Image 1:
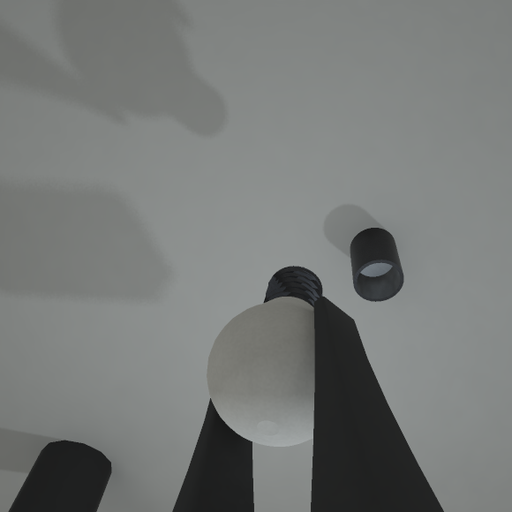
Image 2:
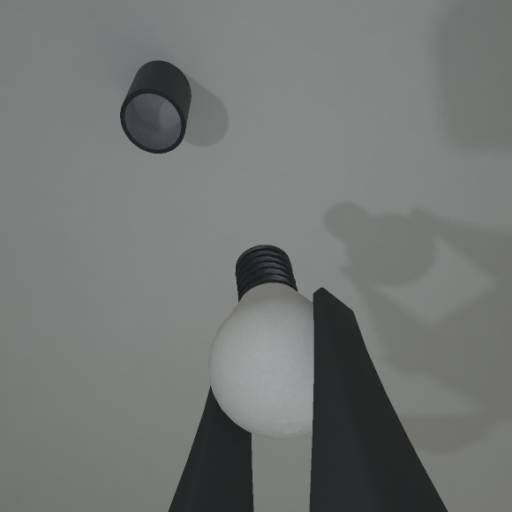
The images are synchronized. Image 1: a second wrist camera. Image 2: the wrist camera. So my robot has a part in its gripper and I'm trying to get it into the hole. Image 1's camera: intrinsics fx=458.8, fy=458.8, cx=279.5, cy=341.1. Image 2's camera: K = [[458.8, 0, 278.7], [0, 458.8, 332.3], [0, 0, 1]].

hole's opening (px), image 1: (378, 281)
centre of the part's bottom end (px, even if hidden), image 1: (295, 288)
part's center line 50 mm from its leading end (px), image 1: (271, 411)
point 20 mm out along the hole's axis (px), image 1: (383, 311)
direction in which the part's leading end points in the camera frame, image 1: [0.13, -0.63, 0.76]
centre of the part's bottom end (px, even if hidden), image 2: (262, 266)
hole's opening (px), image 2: (153, 122)
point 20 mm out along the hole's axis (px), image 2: (144, 151)
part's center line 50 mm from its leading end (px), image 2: (287, 409)
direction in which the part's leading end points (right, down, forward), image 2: [-0.13, -0.74, 0.66]
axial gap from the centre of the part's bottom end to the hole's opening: 43.8 mm
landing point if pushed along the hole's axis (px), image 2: (258, 190)
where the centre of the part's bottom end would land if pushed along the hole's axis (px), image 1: (300, 222)

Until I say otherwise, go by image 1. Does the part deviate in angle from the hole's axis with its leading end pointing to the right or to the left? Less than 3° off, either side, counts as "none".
right

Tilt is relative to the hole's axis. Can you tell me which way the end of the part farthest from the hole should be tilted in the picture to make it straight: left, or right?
Right

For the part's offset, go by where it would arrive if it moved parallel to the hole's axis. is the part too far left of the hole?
yes

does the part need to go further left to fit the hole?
no

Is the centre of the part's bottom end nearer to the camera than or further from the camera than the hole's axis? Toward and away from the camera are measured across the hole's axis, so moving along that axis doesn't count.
nearer

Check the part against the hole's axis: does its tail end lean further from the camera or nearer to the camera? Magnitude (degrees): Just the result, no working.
nearer, 2.1°

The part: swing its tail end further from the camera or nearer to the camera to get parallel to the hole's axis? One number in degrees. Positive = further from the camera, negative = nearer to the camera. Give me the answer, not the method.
2.1
